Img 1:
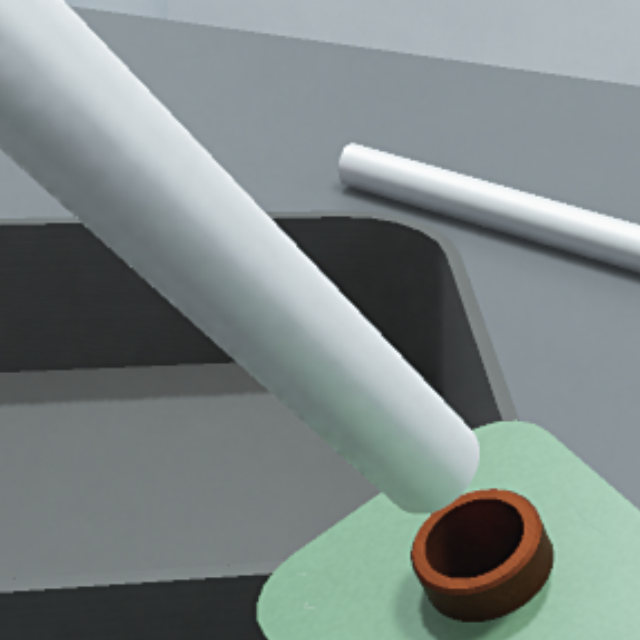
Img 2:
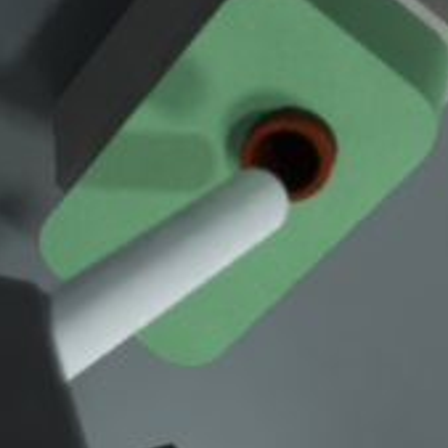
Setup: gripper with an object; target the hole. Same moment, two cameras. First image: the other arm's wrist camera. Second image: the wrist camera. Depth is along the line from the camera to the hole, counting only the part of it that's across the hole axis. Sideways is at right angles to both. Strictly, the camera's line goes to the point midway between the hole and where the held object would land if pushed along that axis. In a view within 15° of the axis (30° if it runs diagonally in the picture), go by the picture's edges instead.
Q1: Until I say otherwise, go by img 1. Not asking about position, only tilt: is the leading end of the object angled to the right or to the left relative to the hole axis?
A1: Right
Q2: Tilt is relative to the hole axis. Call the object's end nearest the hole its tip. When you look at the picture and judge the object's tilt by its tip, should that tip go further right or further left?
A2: The tip should go further left.
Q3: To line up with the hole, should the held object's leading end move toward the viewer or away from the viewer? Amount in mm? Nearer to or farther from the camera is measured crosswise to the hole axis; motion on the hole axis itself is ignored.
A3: 2.1 mm away
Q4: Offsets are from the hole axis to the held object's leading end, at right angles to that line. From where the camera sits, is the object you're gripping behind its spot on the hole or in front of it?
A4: In front
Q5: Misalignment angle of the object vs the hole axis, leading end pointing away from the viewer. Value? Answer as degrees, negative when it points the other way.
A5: 6
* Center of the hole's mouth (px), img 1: [474, 537]
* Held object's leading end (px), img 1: [433, 467]
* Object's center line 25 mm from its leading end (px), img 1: [269, 307]
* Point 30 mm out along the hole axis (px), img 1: [359, 302]
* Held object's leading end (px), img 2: [254, 202]
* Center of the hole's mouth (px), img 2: [285, 162]
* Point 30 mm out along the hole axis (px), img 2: [244, 254]
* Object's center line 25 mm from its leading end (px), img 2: [173, 256]
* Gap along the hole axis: 12.3 mm
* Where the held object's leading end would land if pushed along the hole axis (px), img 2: [270, 167]
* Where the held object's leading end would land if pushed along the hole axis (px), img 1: [475, 554]
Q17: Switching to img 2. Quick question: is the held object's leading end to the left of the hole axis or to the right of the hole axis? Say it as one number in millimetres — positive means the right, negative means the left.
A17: -1.6
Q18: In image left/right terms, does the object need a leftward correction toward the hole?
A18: No
